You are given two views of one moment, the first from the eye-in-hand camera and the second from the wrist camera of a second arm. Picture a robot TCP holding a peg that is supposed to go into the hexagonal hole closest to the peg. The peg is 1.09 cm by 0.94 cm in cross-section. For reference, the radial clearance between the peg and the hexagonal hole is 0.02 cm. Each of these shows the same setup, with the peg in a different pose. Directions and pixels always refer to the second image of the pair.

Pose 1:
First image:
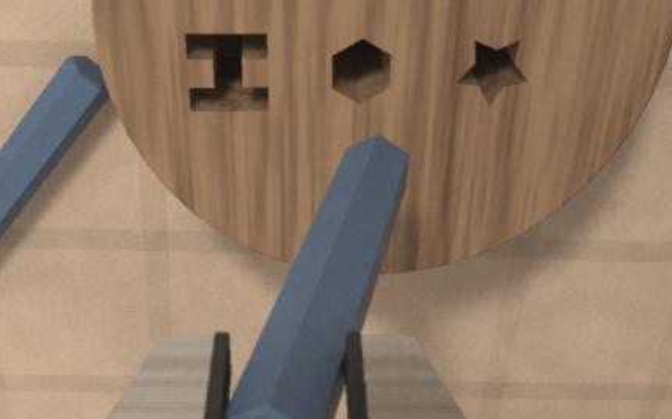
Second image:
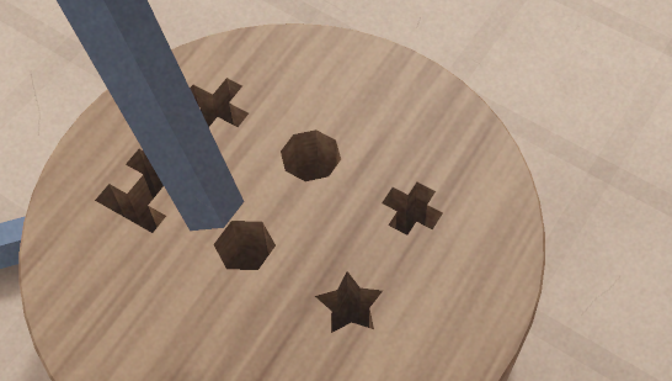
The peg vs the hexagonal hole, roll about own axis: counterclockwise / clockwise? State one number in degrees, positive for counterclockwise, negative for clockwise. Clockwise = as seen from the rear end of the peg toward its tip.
0.0
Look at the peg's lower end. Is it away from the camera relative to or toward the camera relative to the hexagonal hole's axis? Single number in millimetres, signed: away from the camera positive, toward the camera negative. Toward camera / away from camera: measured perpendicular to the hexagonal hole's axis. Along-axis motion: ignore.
-4.4
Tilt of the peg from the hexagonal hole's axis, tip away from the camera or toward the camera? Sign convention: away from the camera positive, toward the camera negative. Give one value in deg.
-12.0
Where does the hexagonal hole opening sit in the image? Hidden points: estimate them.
[244, 245]

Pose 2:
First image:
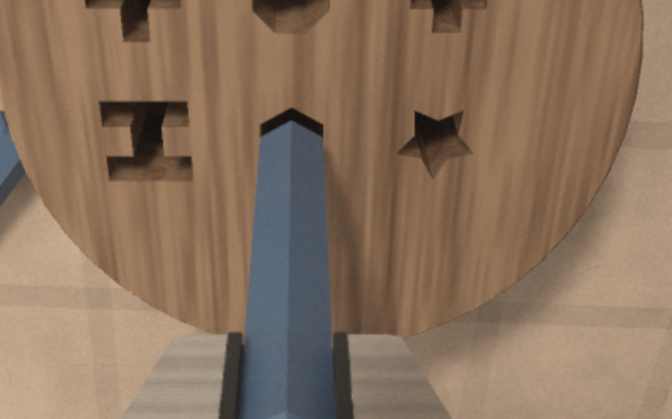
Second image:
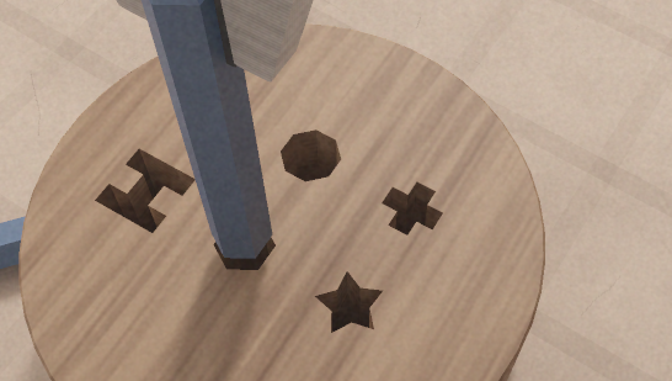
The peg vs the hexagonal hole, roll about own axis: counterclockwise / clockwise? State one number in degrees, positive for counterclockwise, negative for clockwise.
0.0
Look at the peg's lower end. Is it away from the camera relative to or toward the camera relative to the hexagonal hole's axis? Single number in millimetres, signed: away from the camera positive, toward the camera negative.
0.0
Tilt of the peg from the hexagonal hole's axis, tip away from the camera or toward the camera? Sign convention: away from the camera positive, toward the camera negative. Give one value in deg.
0.0
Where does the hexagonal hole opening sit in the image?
[244, 245]
